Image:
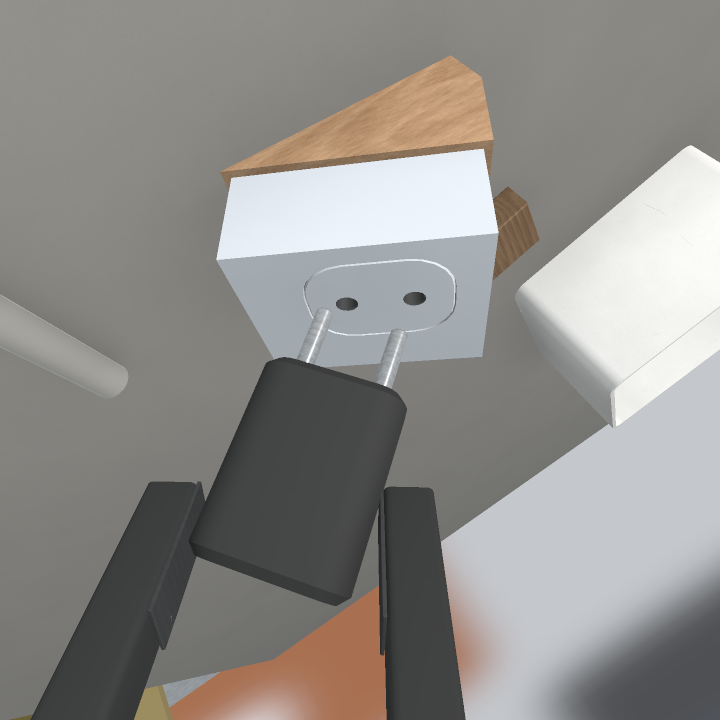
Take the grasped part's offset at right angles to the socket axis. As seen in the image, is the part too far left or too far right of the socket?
Too far left
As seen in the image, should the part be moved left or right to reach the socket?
Right
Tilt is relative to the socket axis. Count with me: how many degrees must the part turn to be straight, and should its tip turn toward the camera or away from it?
5.1 degrees, away from the camera.
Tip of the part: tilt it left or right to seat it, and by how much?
Left by 18.0°
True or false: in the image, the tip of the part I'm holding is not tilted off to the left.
True
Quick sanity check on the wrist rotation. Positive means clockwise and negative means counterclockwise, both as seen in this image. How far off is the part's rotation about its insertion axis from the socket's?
8.5°
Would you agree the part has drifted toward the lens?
Yes
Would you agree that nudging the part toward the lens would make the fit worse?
Yes
